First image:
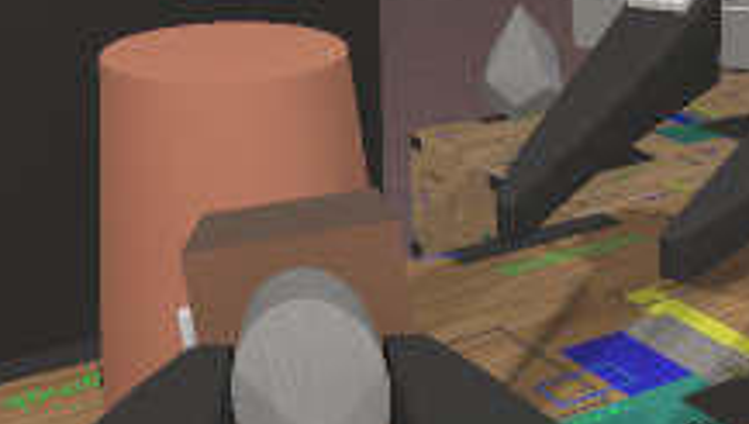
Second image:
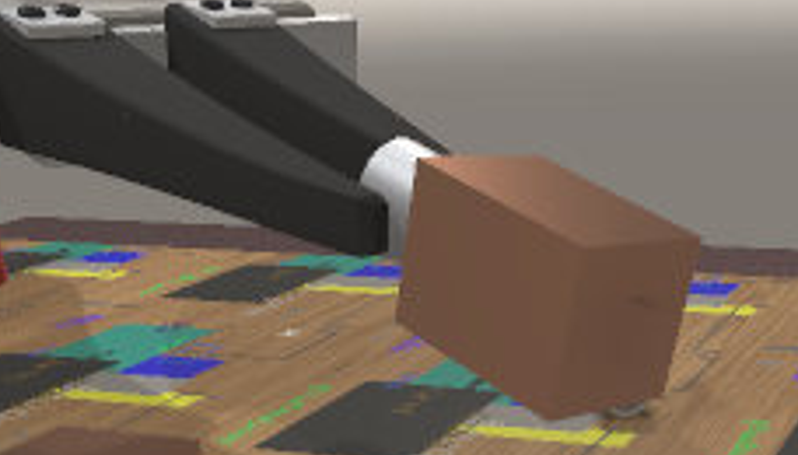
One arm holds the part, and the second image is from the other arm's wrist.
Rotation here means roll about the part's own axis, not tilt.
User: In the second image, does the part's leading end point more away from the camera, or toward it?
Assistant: Toward
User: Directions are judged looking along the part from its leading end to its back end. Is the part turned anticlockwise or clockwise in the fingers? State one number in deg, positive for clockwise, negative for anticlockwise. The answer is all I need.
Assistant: +6.5
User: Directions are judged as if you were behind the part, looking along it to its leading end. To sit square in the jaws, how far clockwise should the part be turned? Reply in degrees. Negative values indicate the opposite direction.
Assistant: +6.5
